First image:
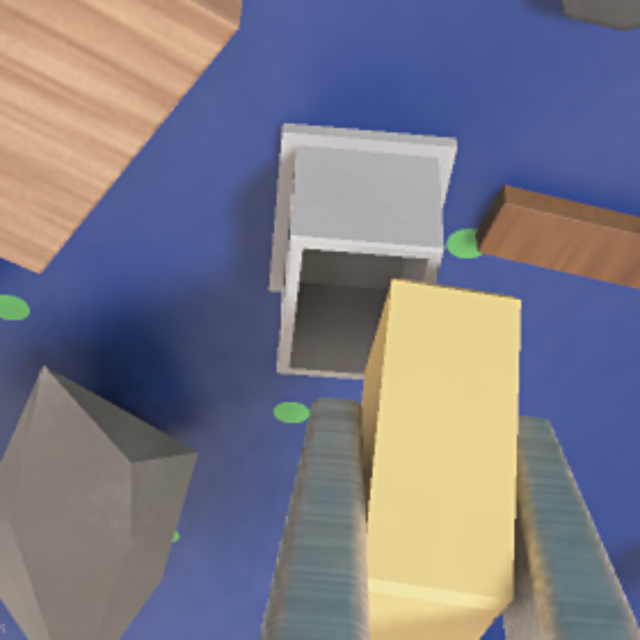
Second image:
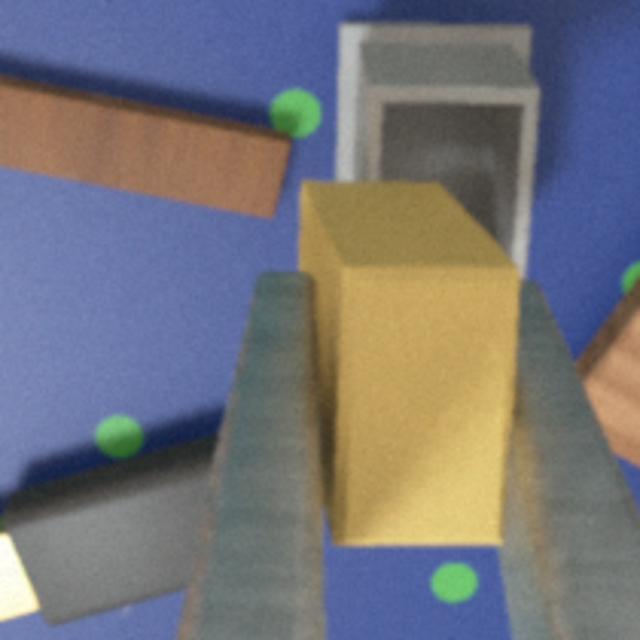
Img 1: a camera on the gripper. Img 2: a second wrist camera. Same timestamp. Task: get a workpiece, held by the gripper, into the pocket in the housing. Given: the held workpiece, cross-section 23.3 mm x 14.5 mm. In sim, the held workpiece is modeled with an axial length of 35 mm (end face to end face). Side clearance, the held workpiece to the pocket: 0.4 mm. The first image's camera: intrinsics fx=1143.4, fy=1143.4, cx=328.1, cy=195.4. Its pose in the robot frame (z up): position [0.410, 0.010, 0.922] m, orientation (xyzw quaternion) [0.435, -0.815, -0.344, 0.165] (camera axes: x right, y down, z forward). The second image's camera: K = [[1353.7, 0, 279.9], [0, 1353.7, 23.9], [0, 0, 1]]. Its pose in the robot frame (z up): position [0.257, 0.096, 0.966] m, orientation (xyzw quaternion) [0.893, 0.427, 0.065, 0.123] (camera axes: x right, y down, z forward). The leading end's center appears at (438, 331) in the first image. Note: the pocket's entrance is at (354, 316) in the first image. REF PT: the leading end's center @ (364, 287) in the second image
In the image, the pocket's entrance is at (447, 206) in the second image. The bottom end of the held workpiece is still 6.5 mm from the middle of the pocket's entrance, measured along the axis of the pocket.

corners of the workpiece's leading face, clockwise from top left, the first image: (400, 278), (510, 295), (471, 377), (374, 362)
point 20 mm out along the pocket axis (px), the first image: (352, 452)
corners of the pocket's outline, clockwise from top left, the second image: (382, 101), (524, 103), (509, 306), (374, 305)
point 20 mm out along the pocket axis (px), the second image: (474, 291)
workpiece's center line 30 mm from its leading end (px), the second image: (417, 390)
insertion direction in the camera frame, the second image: [-0.01, -0.28, 0.96]
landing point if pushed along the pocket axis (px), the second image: (360, 260)
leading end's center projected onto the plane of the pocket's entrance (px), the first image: (436, 289)

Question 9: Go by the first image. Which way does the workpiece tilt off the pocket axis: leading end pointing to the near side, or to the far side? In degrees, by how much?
near side, 9.9°

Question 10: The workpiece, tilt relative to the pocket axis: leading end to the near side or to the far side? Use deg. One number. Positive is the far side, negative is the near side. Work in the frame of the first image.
-9.9

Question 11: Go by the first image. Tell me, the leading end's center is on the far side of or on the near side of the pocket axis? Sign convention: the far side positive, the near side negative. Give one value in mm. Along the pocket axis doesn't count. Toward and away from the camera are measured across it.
-5.2

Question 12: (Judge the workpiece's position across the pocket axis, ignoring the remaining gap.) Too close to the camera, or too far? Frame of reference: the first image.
Too close.

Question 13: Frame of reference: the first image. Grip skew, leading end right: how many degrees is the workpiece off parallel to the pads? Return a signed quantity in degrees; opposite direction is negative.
3.9
